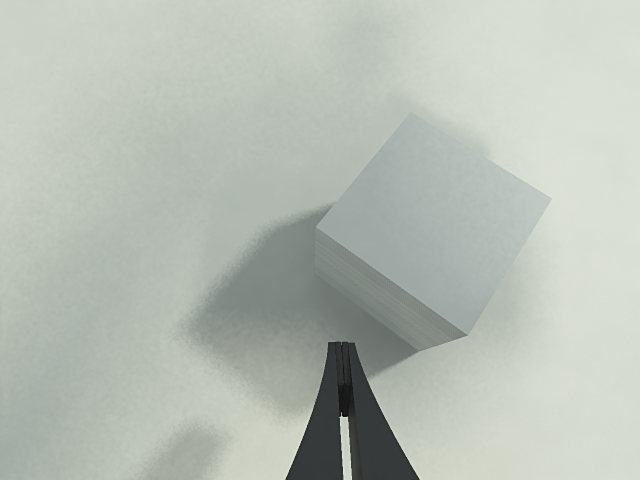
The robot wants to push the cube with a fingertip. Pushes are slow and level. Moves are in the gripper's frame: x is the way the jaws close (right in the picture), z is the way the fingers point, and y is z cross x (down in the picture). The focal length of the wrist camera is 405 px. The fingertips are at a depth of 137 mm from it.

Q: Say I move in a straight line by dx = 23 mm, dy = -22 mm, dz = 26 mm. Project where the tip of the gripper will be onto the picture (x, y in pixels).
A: [402, 262]

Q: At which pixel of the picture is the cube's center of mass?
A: [415, 241]

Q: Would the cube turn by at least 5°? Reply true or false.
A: false
